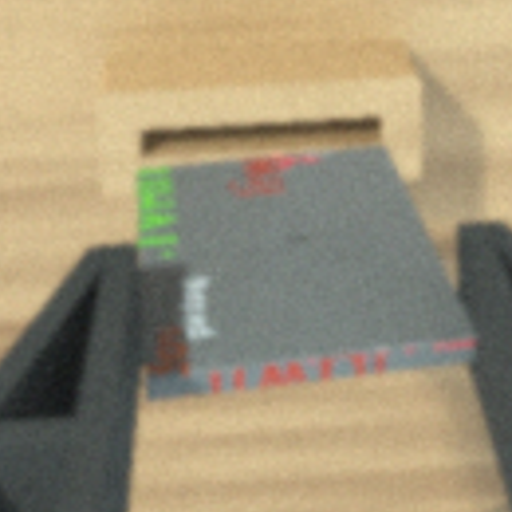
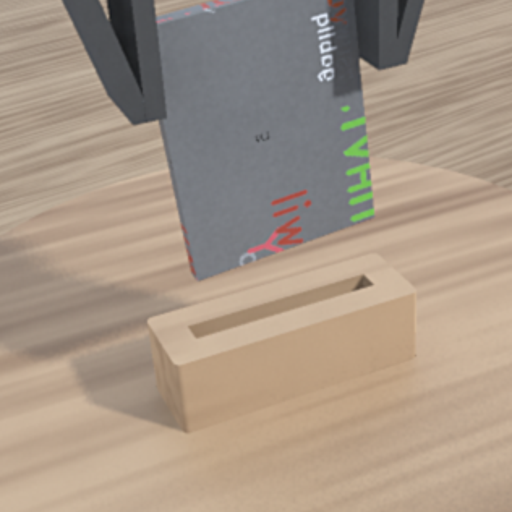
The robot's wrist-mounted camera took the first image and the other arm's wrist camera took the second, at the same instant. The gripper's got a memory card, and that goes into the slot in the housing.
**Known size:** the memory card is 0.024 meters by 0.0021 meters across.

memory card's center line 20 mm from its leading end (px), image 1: [291, 279]
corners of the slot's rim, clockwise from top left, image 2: [187, 326], [363, 273], [374, 285], [196, 338]
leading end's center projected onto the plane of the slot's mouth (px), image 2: [289, 311]
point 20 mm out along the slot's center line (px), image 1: [268, 238]
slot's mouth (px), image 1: [261, 136]

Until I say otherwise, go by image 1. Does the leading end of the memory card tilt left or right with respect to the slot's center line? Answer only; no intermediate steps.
left

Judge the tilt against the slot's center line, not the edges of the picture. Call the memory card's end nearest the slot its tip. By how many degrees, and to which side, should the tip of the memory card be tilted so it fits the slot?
5° to the right

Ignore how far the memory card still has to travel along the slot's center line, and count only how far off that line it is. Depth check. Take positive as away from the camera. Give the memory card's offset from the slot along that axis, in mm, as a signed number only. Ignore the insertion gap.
-1.7

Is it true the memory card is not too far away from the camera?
Yes
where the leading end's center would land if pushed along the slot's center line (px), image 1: [259, 121]
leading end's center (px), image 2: [285, 246]
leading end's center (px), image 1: [262, 165]
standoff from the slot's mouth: 9.6 mm
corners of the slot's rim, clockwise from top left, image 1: [138, 129], [381, 116], [381, 143], [140, 157]
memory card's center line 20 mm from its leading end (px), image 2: [262, 97]
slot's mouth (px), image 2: [283, 305]

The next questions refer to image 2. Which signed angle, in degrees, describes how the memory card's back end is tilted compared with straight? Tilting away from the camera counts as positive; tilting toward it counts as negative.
-2°

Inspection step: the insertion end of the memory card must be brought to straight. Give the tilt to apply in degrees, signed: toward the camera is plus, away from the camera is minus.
2°
